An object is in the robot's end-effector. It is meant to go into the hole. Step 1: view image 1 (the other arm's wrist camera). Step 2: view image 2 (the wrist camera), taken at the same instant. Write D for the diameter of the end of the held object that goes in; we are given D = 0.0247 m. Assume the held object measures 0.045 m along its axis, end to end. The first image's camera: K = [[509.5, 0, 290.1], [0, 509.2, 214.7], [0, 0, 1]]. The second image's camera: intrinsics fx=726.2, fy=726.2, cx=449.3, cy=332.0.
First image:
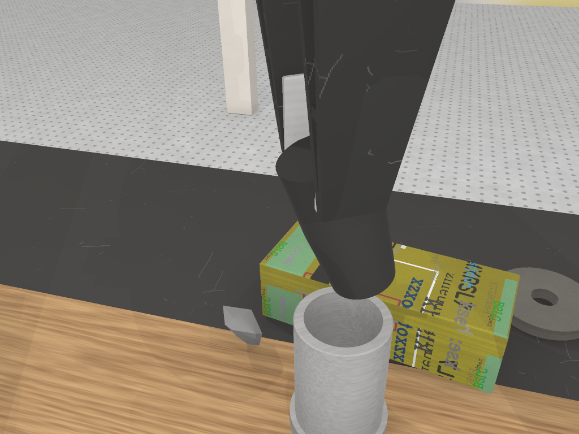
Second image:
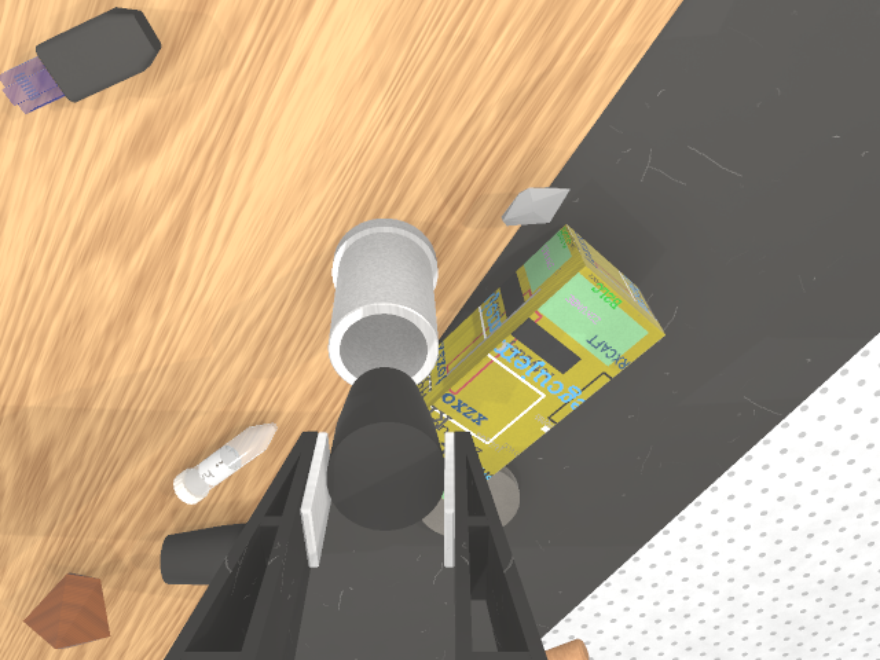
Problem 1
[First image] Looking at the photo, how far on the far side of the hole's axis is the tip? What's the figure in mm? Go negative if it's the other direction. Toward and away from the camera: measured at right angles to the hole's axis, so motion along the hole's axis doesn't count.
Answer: 2
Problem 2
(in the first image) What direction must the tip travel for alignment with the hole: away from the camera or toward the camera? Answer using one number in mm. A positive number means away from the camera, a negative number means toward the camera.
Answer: -2
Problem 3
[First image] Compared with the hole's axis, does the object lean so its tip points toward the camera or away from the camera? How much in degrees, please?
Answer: Away, 5.1°
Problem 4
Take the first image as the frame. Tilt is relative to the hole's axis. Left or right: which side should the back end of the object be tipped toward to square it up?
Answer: Right
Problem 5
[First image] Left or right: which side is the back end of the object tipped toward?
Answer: Left
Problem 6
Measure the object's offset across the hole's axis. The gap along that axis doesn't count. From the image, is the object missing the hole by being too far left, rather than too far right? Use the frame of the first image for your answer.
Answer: No
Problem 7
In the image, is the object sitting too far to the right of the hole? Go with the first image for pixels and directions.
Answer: Yes
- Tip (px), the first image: (362, 275)
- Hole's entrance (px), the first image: (343, 317)
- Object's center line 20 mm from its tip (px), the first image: (346, 225)
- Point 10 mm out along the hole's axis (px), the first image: (344, 294)
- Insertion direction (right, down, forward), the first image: [0.02, 0.84, 0.54]
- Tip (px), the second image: (384, 401)
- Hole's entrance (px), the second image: (383, 350)
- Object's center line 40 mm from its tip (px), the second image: (386, 467)
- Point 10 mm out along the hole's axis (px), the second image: (383, 371)
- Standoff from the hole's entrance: 16 mm
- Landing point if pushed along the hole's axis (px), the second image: (384, 367)
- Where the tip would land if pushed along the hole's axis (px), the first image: (359, 313)
